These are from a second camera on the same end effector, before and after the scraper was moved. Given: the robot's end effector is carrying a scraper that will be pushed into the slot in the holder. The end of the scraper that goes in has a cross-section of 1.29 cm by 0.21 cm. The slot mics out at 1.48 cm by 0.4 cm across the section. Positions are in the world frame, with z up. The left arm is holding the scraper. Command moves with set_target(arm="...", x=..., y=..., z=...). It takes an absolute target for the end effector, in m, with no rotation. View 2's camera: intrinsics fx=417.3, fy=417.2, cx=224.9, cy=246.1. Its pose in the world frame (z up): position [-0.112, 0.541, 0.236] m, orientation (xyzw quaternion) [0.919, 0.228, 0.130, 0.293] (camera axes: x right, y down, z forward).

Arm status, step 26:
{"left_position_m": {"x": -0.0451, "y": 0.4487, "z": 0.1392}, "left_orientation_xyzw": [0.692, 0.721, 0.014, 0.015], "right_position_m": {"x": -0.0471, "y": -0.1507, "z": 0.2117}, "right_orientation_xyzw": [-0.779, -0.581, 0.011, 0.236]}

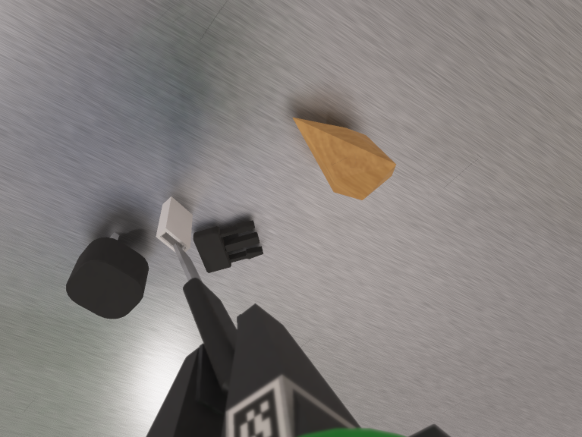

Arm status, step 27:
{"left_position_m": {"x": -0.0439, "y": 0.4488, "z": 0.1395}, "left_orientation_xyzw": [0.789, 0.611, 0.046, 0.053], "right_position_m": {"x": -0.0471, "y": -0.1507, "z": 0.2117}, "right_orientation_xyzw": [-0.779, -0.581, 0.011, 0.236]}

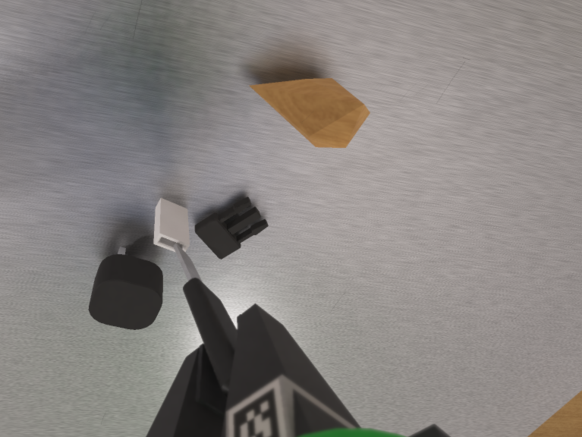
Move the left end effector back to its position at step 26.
set_target(arm="left", x=-0.0451, y=0.4487, z=0.1392)
